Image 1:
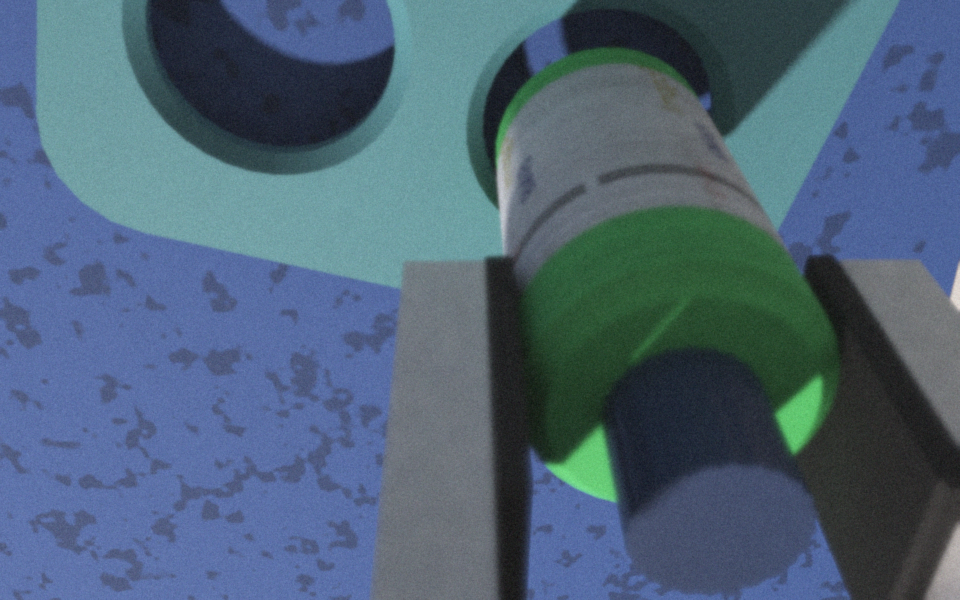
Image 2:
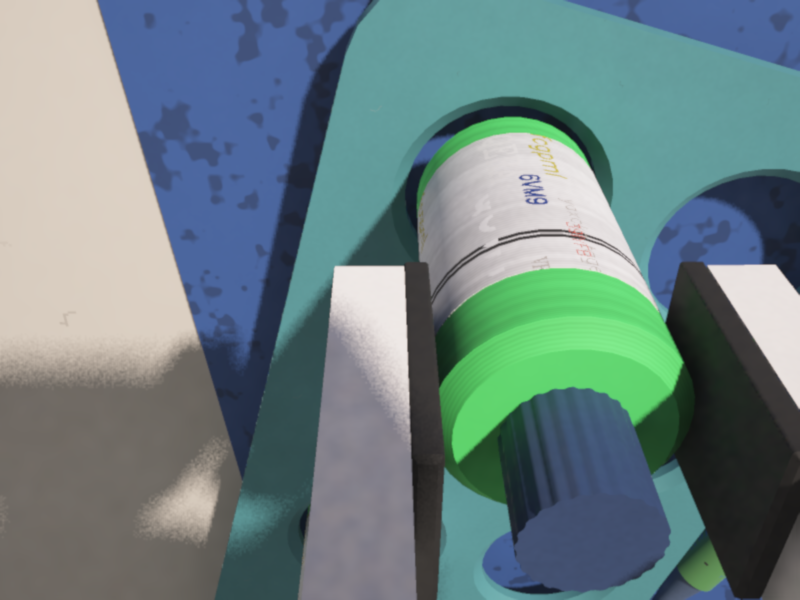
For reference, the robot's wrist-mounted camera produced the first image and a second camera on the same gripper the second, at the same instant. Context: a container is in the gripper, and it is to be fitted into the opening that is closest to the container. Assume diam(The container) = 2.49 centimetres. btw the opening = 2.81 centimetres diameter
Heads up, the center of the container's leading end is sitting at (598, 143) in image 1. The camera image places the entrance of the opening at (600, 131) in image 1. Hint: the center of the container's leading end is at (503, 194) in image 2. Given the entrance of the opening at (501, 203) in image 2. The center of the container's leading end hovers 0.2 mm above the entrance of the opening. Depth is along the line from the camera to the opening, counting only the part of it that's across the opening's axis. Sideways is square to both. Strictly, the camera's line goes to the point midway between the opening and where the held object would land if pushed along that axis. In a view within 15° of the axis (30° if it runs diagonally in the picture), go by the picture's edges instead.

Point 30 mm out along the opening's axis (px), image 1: (643, 264)
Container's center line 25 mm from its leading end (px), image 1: (632, 251)
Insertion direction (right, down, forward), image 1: [-0.02, -0.56, 0.83]
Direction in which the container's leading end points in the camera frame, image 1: [-0.02, -0.56, 0.83]
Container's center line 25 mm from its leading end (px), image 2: (528, 293)
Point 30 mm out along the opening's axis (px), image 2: (532, 328)
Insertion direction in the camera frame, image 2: [-0.01, -0.58, 0.82]
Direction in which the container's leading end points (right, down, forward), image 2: [-0.01, -0.57, 0.82]
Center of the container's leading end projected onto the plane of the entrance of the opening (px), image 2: (502, 193)
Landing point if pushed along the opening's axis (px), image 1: (598, 143)
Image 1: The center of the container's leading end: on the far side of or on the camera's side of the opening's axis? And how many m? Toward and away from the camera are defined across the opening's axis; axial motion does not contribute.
0.0014 m to the far side
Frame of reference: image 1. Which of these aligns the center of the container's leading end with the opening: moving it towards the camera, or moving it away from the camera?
Towards
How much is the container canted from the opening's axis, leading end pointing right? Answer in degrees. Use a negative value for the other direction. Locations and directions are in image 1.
0
